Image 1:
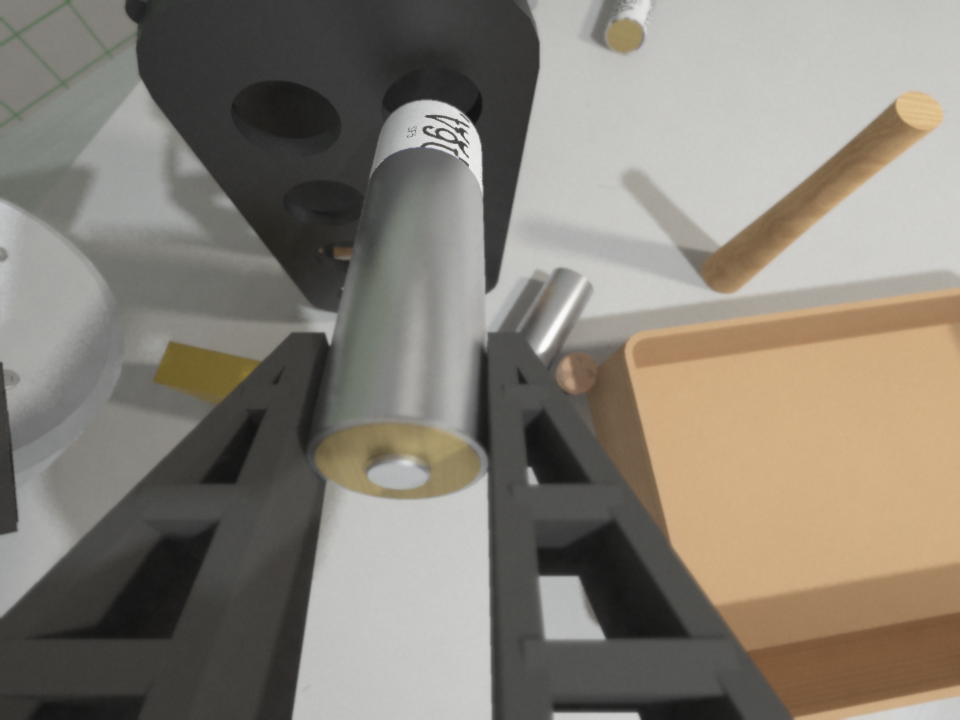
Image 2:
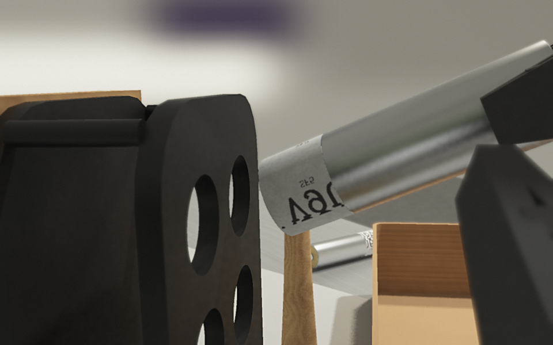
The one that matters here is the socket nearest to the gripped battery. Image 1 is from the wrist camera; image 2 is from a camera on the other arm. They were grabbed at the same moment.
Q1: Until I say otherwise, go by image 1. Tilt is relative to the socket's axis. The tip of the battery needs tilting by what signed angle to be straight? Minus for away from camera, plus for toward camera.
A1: +23°

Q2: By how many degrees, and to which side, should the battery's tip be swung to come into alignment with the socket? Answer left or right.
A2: 6 degrees, left

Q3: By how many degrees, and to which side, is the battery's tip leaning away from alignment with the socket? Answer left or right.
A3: 6 degrees, right

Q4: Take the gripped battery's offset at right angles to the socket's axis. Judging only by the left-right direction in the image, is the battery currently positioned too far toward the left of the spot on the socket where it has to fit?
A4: Yes

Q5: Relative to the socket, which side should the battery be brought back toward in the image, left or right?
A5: Right

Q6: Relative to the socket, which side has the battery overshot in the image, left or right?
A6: Left
